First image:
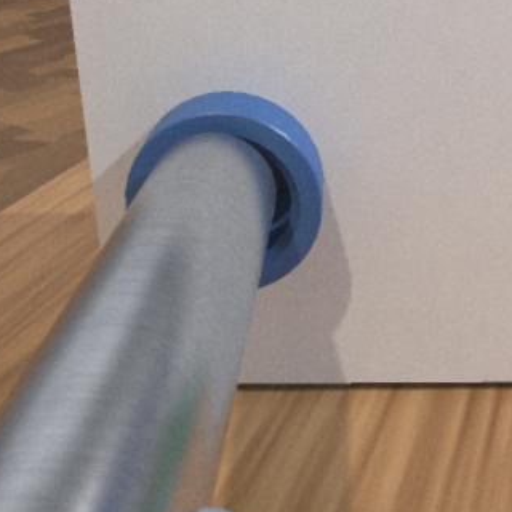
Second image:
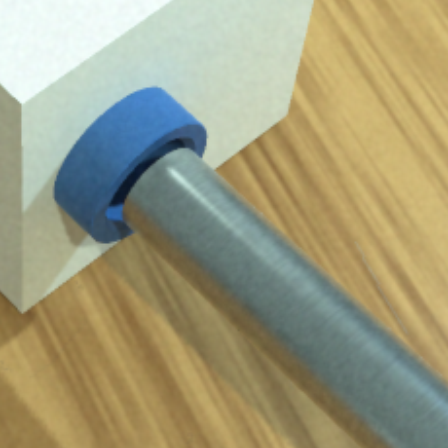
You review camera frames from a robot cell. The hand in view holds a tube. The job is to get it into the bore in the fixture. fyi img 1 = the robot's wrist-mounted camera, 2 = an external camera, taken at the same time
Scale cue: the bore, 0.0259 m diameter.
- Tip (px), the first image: (213, 192)
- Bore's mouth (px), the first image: (223, 207)
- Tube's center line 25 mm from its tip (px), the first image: (191, 247)
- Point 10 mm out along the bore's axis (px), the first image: (217, 229)
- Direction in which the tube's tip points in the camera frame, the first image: [0.02, -0.34, 0.94]
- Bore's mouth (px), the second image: (150, 184)
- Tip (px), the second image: (158, 186)
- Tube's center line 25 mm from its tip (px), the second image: (231, 254)
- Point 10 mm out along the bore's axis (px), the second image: (179, 211)
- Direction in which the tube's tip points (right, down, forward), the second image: [-0.64, -0.64, 0.44]
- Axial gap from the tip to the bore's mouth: 3.7 mm
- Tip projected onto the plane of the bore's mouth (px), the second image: (148, 177)
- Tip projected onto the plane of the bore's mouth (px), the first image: (216, 185)
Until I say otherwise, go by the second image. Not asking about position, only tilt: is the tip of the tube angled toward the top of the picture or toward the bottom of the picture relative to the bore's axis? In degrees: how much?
0°
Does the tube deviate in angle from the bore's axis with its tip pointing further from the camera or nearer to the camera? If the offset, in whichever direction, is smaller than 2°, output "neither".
Further
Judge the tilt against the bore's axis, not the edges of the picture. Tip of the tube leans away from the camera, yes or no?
Yes
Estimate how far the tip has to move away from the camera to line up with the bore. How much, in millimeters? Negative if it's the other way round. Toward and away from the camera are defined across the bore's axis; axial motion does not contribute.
4.6
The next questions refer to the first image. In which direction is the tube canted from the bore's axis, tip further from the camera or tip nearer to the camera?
Further
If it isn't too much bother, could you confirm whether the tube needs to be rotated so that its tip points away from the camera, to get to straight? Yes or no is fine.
No
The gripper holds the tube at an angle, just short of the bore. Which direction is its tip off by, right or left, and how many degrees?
Right, 2 degrees
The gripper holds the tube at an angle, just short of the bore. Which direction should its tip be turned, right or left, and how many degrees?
Left, 2 degrees
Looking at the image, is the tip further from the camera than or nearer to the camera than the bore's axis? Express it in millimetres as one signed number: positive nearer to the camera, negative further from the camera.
3.9
